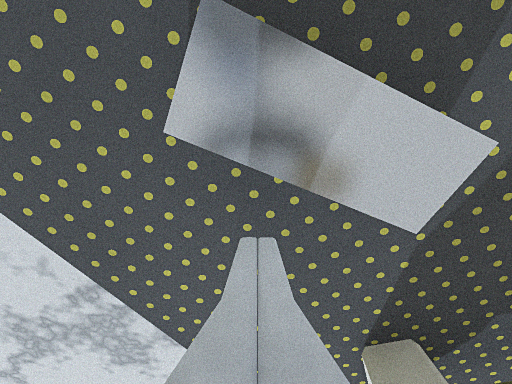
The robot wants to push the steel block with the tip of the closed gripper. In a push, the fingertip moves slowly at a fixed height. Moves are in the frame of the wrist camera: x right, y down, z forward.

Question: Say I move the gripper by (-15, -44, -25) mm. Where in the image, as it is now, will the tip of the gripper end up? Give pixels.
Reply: (204, 97)

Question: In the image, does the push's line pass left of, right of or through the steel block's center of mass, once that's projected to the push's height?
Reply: Left of it

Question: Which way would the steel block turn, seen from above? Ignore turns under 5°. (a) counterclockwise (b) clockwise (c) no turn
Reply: b

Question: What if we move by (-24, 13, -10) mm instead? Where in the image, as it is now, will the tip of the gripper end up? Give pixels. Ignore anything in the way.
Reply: (182, 287)
